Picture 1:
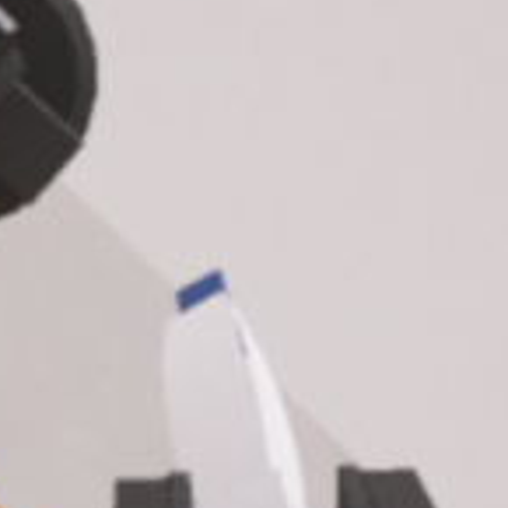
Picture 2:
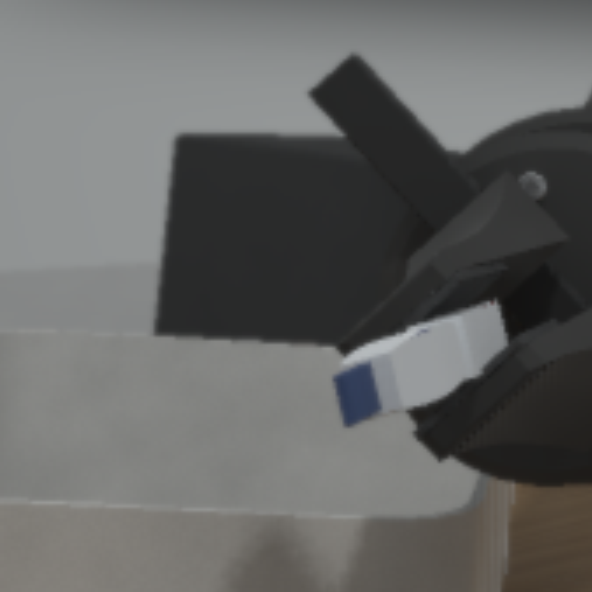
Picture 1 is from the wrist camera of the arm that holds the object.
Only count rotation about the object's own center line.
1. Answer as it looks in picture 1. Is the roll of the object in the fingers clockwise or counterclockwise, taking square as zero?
Counterclockwise

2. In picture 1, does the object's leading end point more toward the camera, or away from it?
Away

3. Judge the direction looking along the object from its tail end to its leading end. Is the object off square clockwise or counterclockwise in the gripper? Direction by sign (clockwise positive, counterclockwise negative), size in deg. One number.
-28

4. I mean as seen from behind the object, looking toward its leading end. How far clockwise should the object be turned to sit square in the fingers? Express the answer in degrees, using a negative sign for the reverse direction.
28
